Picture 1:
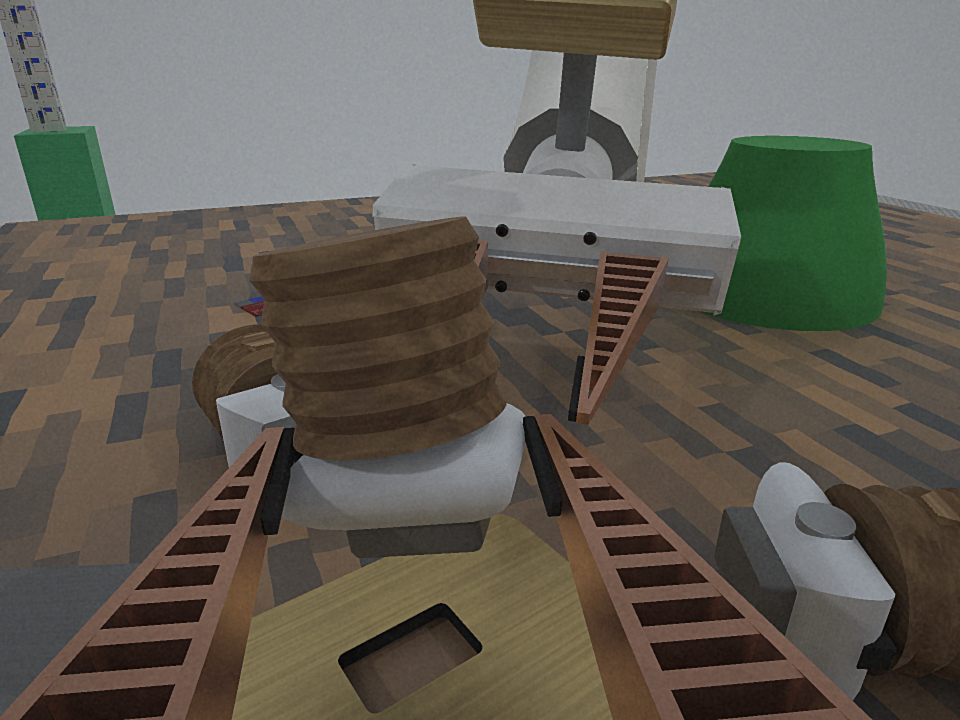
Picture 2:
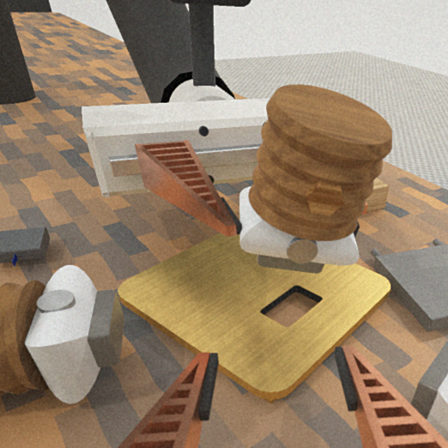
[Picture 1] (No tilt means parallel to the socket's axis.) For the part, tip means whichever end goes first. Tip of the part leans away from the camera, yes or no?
No

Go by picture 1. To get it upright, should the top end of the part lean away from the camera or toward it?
toward

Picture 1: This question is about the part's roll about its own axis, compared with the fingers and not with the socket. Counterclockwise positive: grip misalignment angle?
-17°

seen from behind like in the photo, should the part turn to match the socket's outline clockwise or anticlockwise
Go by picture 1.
anticlockwise

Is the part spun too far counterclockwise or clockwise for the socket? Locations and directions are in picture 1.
Clockwise

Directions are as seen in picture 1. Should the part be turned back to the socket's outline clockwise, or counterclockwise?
counterclockwise

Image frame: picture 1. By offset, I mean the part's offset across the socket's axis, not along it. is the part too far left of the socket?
no

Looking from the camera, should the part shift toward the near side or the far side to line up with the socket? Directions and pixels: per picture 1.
Near side

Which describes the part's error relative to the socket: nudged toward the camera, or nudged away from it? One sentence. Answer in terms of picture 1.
It's nudged away from the camera.

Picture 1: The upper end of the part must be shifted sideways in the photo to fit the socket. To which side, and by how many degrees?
Right, 9°

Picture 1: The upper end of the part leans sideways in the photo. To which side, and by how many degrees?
Left, 9°
